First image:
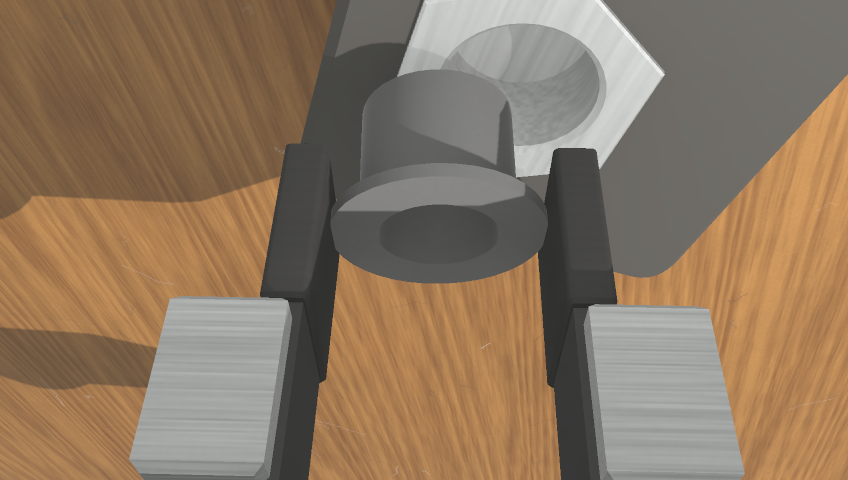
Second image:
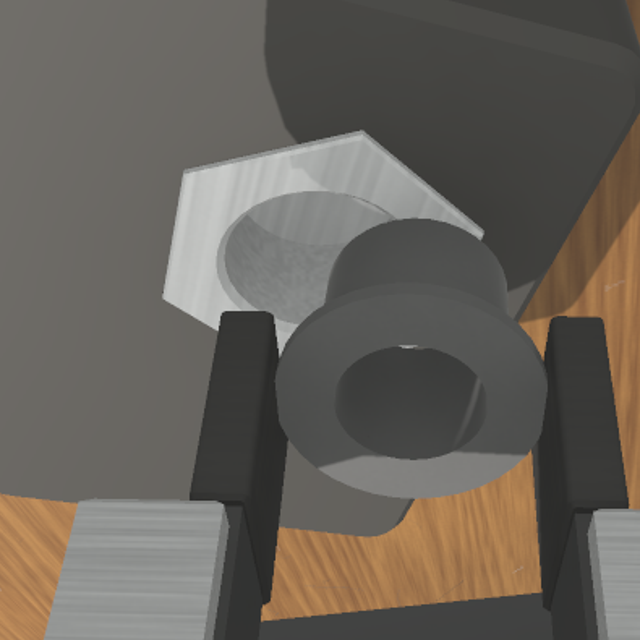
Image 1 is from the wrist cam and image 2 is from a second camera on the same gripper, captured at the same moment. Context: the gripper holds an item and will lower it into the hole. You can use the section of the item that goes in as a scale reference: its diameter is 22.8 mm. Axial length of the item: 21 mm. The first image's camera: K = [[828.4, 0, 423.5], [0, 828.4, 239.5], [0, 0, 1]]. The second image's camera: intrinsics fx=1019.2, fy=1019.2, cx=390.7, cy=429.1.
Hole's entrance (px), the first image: (520, 94)
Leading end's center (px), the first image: (437, 118)
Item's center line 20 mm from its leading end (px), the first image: (438, 232)
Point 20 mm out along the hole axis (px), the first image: (518, 187)
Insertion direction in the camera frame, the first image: [0.09, -0.77, 0.63]
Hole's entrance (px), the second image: (318, 269)
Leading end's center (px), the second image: (417, 296)
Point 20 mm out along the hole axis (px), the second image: (317, 389)
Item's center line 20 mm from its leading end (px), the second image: (410, 401)
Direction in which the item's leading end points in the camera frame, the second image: [0.05, -0.69, 0.72]
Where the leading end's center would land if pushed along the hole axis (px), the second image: (414, 262)
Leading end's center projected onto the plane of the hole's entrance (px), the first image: (439, 93)

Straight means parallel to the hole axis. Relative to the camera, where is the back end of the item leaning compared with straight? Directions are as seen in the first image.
Away from the camera

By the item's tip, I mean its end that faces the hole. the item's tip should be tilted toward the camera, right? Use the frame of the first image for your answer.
no

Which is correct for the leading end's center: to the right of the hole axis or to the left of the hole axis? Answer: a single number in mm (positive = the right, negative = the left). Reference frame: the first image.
-12.6

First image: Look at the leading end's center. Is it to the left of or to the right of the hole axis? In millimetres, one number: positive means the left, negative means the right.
12.6

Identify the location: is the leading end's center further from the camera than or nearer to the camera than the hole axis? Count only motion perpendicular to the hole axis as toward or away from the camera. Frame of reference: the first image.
Further

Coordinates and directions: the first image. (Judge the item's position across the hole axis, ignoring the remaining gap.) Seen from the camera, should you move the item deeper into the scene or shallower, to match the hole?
Shallower
